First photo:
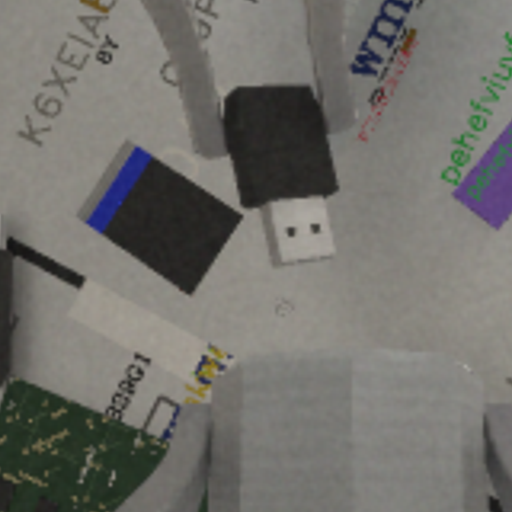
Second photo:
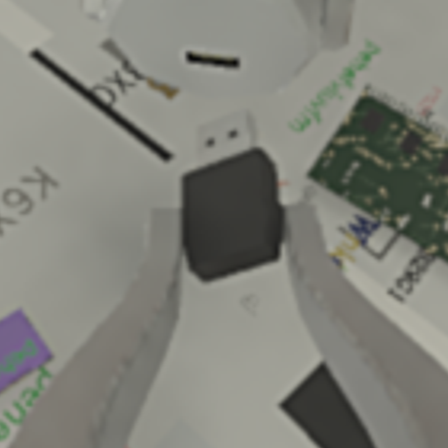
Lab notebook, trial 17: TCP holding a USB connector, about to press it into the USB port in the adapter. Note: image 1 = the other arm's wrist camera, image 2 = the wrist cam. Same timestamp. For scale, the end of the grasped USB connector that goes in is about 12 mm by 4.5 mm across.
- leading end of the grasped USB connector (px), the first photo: [304, 261]
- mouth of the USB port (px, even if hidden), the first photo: [339, 373]
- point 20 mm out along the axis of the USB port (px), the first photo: [339, 272]
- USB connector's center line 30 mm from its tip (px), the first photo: [271, 110]
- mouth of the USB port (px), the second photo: [212, 60]
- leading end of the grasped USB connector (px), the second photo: [225, 122]
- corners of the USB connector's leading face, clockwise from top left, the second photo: [195, 126], [246, 106], [256, 119], [205, 138]
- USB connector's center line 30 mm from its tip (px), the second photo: [233, 247]
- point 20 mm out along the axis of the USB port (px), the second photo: [195, 135]
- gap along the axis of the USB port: 20.2 mm
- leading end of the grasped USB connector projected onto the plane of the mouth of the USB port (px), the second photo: [241, 45]
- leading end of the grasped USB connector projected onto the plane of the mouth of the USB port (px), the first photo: [304, 367]
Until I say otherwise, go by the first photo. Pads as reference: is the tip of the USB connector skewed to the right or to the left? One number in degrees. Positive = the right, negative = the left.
0
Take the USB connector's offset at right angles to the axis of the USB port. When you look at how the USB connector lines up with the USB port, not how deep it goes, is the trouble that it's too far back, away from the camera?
No
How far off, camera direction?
7.2 mm too close to the camera.
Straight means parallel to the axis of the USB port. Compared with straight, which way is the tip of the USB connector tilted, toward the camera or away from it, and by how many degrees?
Away from the camera, 9°
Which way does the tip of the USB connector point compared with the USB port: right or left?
Right
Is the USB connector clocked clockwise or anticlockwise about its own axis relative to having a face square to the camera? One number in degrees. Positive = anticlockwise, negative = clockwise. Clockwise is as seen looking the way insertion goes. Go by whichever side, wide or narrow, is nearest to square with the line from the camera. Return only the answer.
30
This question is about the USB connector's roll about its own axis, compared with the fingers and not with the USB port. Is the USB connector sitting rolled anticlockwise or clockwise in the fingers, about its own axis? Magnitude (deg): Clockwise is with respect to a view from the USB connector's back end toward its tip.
anticlockwise, 28 degrees
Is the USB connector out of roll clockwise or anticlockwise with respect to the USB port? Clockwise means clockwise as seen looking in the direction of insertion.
anticlockwise
